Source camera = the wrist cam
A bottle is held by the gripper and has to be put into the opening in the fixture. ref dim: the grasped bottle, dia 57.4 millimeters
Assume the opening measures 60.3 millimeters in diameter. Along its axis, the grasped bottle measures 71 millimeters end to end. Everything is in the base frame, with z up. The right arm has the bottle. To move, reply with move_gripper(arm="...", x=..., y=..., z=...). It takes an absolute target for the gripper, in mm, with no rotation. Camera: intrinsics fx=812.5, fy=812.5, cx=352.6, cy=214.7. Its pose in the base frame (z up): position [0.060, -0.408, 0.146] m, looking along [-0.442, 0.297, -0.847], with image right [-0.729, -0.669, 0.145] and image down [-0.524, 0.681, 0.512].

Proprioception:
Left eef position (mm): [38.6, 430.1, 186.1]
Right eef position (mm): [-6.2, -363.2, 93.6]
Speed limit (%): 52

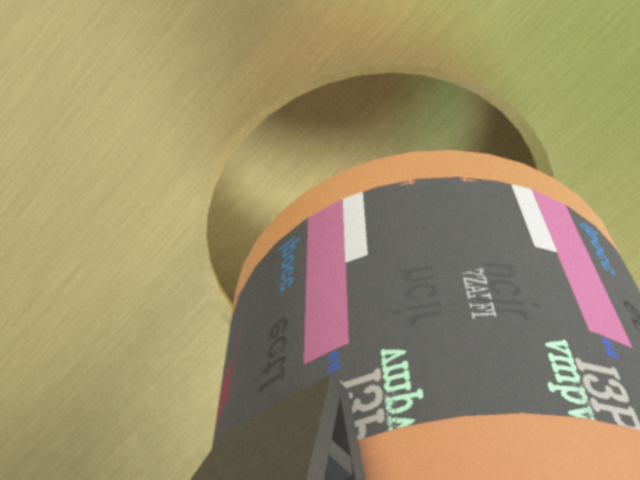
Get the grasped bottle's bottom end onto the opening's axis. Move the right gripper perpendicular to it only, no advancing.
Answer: move_gripper(arm="right", x=-5.4, y=-359.9, z=93.6)
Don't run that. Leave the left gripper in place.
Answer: move_gripper(arm="left", x=38.6, y=430.1, z=186.1)
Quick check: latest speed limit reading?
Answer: 52%
